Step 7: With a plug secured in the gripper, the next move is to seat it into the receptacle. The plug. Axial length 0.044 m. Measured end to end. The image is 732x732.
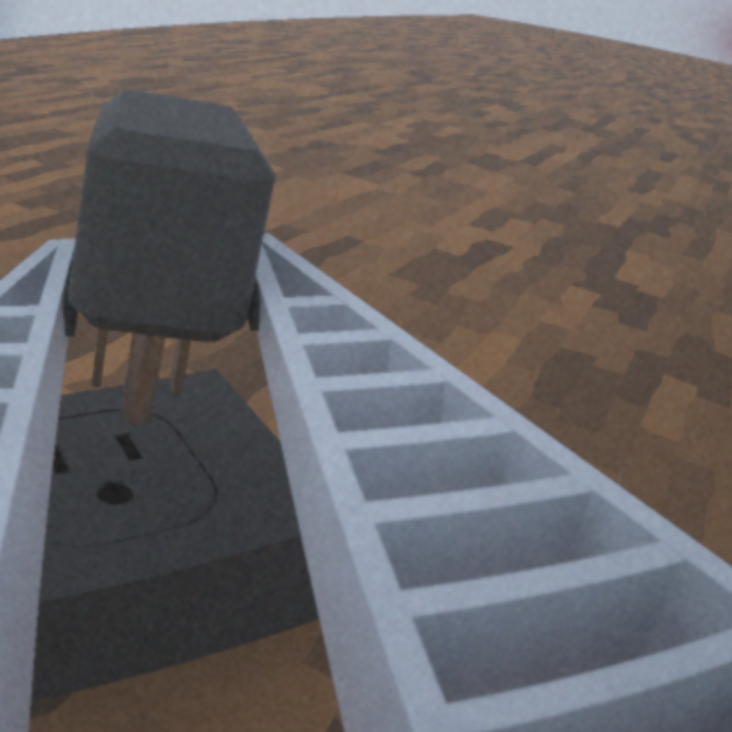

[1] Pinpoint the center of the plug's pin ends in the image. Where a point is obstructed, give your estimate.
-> (136, 399)
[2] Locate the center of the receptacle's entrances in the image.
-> (103, 470)
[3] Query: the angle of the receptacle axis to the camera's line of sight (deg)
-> 52°
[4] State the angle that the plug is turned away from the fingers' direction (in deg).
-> 94°
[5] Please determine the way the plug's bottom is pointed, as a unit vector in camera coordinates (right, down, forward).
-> [-0.18, 0.94, 0.27]
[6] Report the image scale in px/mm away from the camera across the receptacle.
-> 3.7
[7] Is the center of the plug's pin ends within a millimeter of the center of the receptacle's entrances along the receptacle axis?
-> no
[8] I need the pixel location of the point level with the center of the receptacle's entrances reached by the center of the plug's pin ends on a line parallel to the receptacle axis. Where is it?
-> (135, 470)
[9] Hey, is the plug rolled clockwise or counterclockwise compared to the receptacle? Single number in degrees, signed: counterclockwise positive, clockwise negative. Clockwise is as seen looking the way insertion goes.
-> -20
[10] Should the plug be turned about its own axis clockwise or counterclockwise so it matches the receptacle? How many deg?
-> counterclockwise, 20°
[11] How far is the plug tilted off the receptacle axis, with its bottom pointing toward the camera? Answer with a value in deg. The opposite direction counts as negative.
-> 2
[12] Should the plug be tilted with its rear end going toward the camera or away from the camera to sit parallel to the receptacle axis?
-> toward
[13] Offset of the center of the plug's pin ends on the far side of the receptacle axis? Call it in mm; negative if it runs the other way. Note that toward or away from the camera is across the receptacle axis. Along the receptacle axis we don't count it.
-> 0.2
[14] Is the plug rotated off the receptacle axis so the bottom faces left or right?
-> left
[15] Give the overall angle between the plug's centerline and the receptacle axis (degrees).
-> 7°
